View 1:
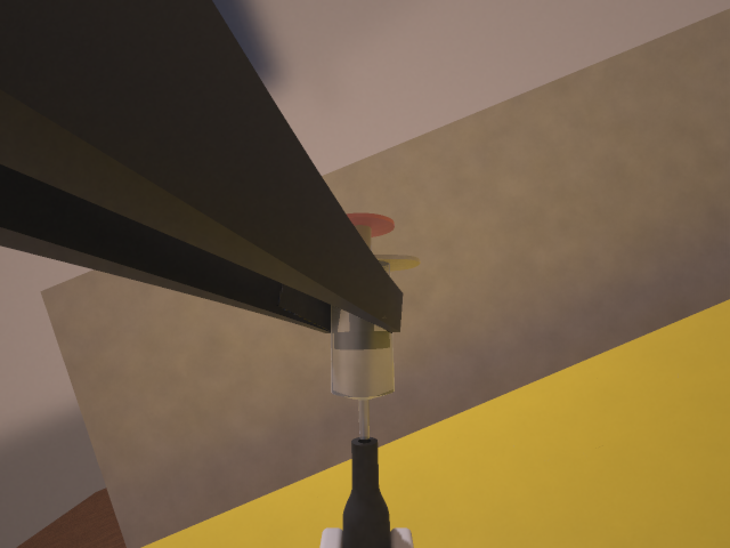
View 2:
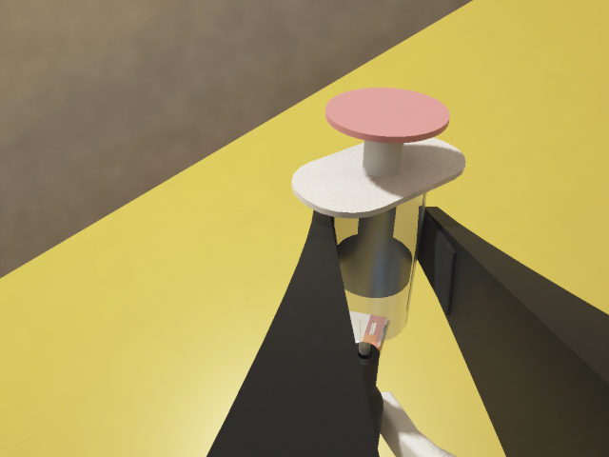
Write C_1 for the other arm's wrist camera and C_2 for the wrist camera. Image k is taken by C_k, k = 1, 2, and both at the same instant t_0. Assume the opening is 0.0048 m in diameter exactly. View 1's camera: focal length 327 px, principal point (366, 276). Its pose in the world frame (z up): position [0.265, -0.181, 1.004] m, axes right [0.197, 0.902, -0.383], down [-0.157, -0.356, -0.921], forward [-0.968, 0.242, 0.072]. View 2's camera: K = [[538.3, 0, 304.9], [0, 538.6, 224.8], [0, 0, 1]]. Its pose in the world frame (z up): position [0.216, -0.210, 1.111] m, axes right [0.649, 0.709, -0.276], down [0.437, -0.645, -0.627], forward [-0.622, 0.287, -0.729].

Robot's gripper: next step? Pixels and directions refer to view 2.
It's lined up and straight, so slide it straight in.

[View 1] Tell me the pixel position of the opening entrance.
(364, 441)

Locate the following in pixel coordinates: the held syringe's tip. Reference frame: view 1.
(364, 438)

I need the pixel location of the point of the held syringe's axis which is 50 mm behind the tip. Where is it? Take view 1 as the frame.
(361, 299)

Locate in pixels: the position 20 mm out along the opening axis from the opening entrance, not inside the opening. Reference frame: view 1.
(363, 383)

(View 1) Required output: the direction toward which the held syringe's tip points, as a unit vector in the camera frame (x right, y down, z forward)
[0.03, 0.99, -0.16]

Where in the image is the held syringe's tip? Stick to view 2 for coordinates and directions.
(364, 351)

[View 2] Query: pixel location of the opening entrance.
(364, 353)

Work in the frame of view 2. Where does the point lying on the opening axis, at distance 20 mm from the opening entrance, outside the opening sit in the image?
(369, 306)

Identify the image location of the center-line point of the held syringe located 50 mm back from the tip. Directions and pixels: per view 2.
(376, 218)

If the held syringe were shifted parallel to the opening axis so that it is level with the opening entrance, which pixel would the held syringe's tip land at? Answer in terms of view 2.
(364, 353)

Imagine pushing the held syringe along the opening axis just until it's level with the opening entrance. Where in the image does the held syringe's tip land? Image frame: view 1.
(364, 440)
